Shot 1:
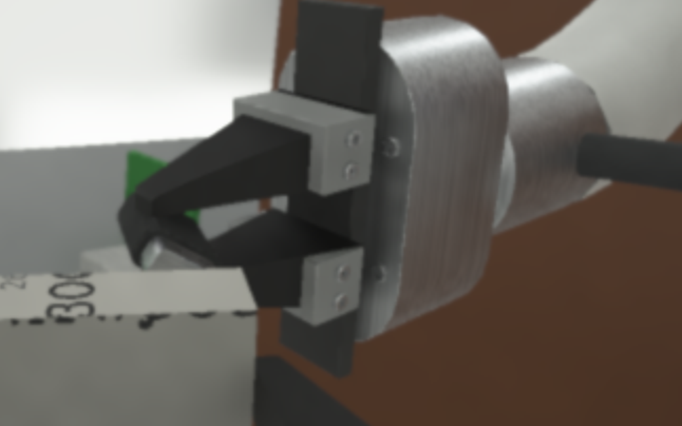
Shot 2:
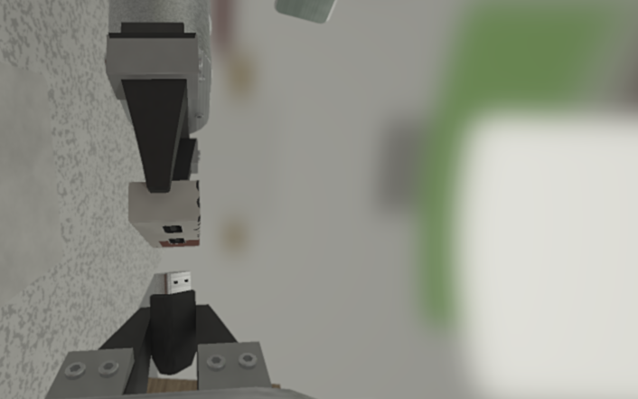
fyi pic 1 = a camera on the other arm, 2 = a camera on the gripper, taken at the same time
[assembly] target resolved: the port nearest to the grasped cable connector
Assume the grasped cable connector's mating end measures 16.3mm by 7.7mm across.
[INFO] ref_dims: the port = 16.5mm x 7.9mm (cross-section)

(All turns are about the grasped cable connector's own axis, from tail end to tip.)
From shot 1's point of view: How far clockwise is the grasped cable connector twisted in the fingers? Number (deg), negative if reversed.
32
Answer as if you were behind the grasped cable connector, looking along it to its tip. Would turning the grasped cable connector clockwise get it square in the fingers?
Yes
